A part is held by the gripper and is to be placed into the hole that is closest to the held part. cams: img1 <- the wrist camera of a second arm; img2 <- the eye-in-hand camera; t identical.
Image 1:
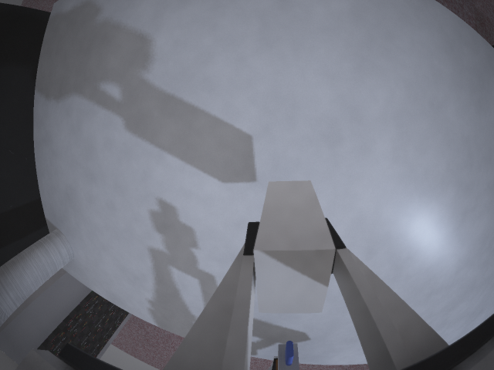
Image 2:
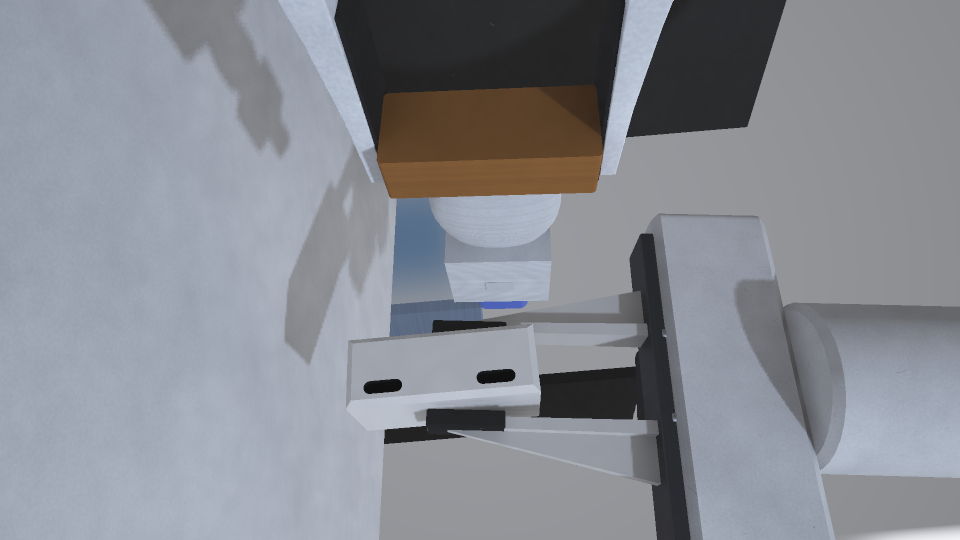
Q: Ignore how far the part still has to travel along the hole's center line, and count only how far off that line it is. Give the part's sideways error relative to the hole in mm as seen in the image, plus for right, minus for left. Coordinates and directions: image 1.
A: -3.2 mm

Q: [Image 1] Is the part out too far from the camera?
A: No

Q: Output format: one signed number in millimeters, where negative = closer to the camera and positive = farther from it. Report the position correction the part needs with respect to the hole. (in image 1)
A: 5.3

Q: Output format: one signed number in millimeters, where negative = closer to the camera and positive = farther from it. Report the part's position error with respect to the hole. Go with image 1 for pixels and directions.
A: -5.3
